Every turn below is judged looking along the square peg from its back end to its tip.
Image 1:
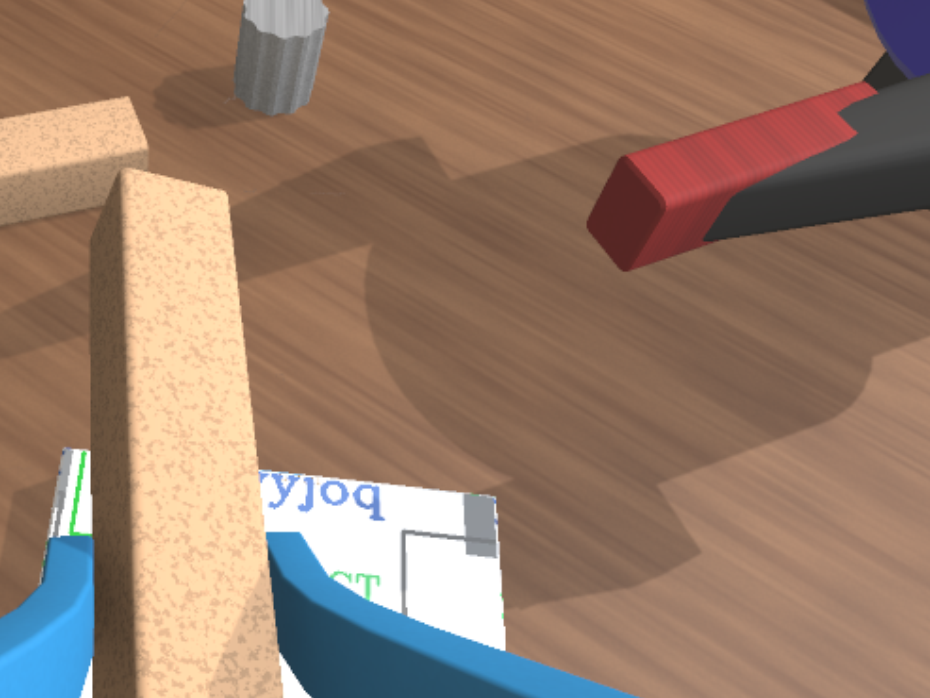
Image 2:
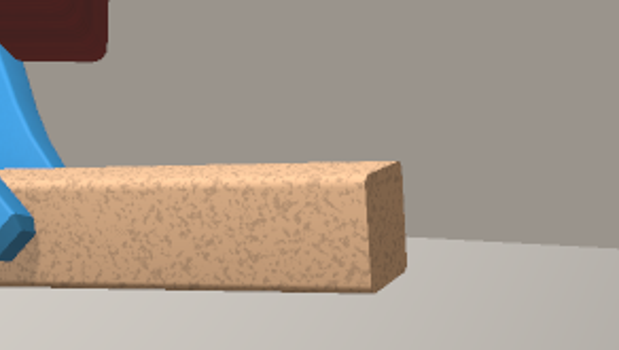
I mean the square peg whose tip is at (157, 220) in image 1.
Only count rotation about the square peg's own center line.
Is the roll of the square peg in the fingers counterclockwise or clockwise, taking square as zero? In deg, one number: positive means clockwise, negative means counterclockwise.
17
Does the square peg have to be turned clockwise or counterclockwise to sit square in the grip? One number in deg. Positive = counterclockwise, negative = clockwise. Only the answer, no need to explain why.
17
